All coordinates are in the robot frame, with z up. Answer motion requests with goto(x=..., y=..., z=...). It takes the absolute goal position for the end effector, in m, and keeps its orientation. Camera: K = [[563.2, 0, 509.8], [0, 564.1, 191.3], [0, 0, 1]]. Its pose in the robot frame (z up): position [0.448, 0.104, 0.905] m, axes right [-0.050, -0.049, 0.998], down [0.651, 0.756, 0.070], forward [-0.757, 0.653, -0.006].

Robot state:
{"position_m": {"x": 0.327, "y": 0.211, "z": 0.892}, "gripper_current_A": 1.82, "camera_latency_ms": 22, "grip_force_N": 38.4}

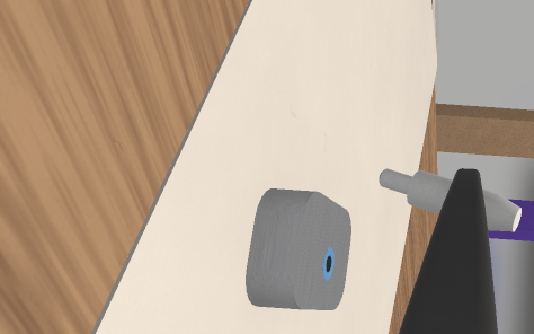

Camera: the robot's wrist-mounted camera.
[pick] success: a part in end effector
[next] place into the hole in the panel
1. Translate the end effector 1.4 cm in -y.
goto(x=0.327, y=0.197, z=0.892)
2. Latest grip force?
38.4 N
